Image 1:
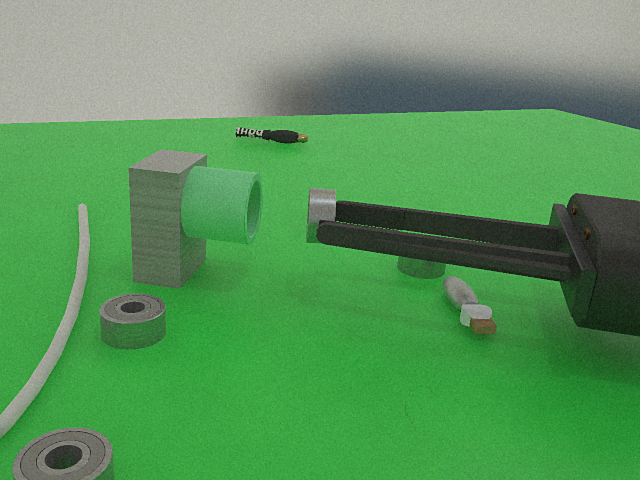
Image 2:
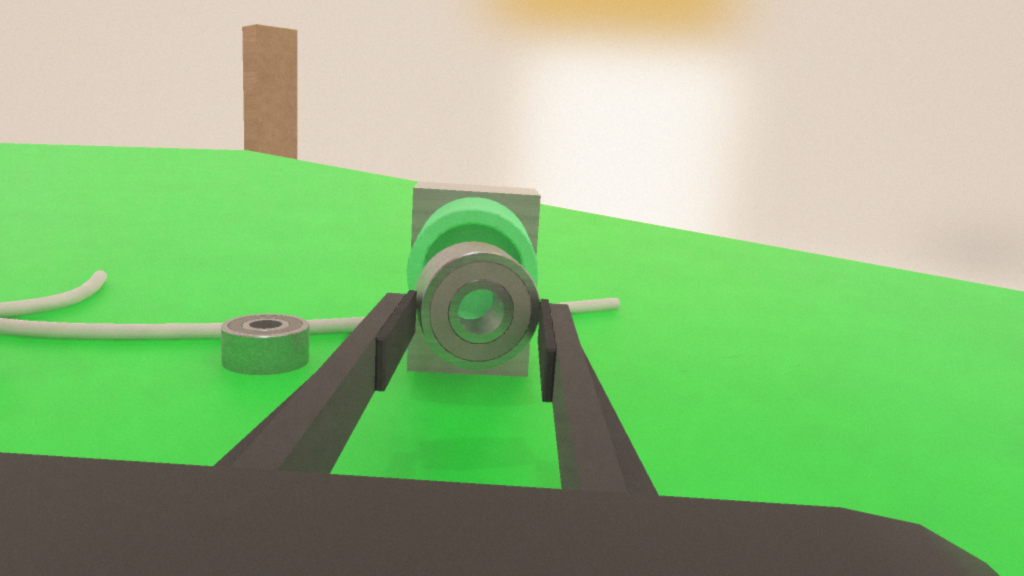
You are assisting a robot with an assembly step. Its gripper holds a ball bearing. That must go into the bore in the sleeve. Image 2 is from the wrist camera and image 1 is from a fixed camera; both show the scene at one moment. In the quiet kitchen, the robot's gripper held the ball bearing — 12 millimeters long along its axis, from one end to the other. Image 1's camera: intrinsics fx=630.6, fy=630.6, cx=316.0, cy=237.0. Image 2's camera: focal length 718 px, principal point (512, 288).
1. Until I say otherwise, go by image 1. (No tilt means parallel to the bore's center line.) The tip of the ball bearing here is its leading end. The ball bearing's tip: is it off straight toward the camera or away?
Toward, by 10°.
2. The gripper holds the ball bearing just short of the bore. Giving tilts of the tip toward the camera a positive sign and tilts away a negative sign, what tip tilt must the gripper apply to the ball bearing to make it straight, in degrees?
-10°
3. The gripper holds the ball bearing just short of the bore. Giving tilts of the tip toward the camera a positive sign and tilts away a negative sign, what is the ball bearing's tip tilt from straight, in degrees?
+10°
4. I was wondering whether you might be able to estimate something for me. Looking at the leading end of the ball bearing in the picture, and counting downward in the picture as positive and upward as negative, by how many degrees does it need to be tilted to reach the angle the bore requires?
-3°
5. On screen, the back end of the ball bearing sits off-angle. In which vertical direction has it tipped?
Up
